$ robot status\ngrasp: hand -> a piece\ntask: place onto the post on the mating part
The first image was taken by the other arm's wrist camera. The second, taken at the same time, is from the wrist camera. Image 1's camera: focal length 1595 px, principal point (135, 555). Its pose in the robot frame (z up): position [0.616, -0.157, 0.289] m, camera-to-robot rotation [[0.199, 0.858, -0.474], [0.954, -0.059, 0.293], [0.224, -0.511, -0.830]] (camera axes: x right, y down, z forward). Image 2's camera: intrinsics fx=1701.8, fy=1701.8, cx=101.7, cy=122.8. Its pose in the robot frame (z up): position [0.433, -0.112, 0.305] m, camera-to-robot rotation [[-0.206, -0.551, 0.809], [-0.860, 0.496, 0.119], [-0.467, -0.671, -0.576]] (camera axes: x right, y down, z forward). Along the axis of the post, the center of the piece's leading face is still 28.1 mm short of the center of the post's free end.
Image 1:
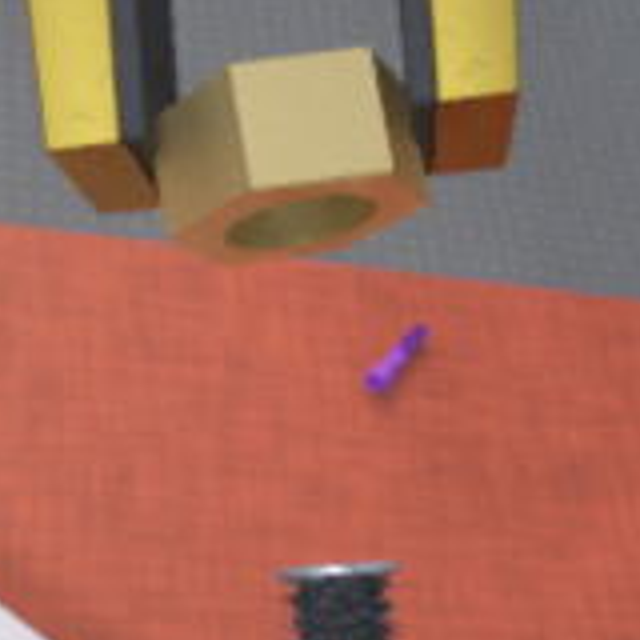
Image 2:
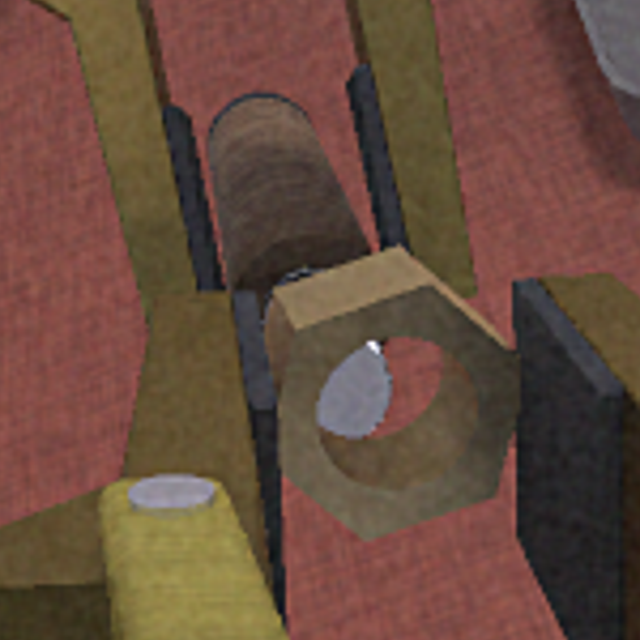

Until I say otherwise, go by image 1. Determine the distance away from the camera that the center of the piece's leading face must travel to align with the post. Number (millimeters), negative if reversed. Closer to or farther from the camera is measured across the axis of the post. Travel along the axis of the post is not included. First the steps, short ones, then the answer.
Image 1: leading end at (300, 223), post at (337, 565)
Image 2: leading end at (368, 367), post at (336, 392)
Let g be the gap along the axis, d the offset away from image 1's camera, and s the offset to the right in image 1
s ≈ -0.9 mm
In image 1 it looks 28.3 mm out along the axis: 1.0 g - 0.02 d = 28.3
In image 2 it looks -1.3 mm out along the axis: 0.34 g + 0.92 d - 0.18 s = -1.3
Solving: g = 28.1 mm, d = -12.0 mm
So: 12.0
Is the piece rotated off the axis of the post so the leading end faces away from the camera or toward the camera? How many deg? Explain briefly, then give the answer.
Leading end at (300, 223)
10 mm back along its center line: (279, 108)
If it were straight, that would be at (291, 103)
The difference has a component of 2.3 px away from the camera
At about 3.71 px/mm, that's 2.3 / 3.71 = 0.6 mm
Its rear end leans asin(0.6 / 10) = 3° that way, so its leading end points toward the camera
So: Toward, 3°
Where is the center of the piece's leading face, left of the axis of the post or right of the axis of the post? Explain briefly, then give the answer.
Leading end at (300, 223), post at (337, 565)
Gap along the axis ≈ 28.1 mm
Pushed straight on, it lands at (326, 563)
Its miss has a component of 10.6 px left
Scale that way ≈ 11.8 px/mm
Offset = 10.6 / 11.8 = 0.9 mm
So: Left
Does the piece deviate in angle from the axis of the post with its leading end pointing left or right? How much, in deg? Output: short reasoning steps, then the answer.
Leading end at (300, 223)
10 mm back along its center line: (279, 108)
If it were straight, that would be at (291, 103)
The difference has a component of 12.5 px left
At about 12.16 px/mm, that's 12.5 / 12.16 = 1.0 mm
Its rear end leans asin(1.0 / 10) = 6° that way, so its leading end points right
So: Right, 6°
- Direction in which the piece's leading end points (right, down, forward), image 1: [0.17, 0.98, -0.11]
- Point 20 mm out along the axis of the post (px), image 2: (359, 465)
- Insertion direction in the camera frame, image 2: [0.03, -0.18, 0.98]
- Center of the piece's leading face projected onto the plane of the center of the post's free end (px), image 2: (334, 279)
